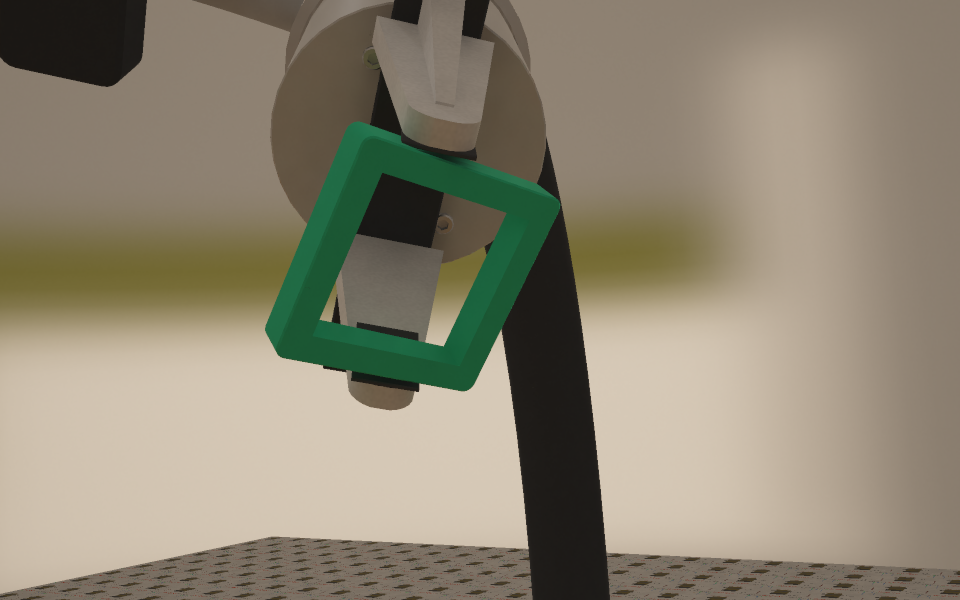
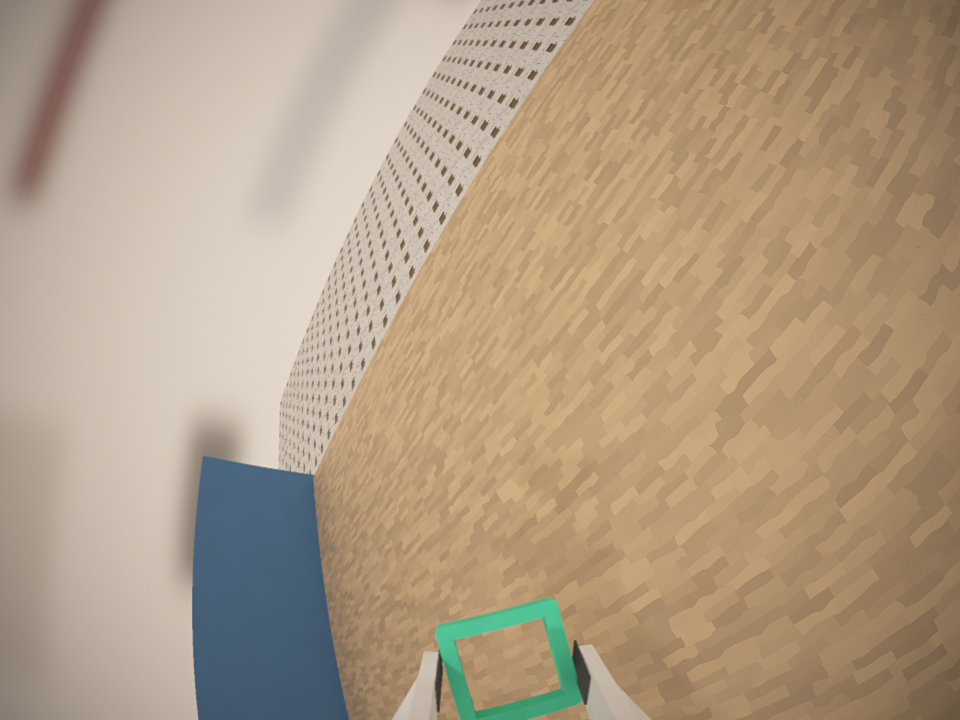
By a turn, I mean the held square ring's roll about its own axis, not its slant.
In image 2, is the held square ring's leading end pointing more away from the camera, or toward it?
Away
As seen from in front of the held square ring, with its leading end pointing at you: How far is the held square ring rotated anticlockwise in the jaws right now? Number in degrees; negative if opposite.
-13
